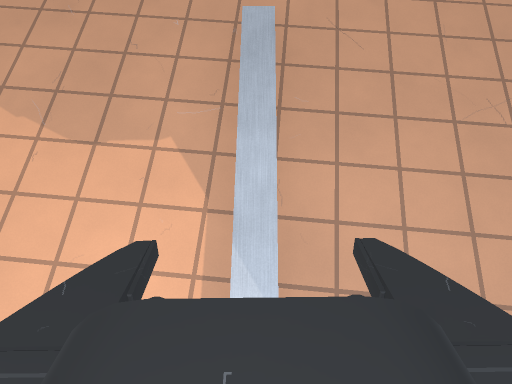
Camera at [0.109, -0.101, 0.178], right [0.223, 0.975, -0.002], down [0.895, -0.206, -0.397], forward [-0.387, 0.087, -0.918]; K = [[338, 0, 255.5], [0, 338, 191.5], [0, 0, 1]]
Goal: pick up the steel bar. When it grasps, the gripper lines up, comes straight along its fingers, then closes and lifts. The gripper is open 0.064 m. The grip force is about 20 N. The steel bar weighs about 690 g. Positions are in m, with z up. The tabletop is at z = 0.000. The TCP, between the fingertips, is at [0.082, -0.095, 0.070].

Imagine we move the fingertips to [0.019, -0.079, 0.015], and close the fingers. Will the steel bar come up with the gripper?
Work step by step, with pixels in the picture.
Open fingertips: [200, 155] and [316, 154]
Their height above the table: 0.015 m
Way in: clear.
The fingers overlap it by 0.009 m from their tips.
Width at the pads: 0.021 m
Once gripped, the pads press on it head-on.
Weight: about 690 g
Center of mass: [256, 152]
The pads can hold that.
Answer: Yes

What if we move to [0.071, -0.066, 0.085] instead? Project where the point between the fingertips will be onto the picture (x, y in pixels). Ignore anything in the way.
[341, 178]

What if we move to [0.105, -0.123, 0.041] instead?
[198, 340]

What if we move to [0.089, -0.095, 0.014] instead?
[259, 289]

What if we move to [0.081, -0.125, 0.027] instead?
[187, 283]

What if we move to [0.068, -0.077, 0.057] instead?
[295, 208]

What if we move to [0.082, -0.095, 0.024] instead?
[256, 271]
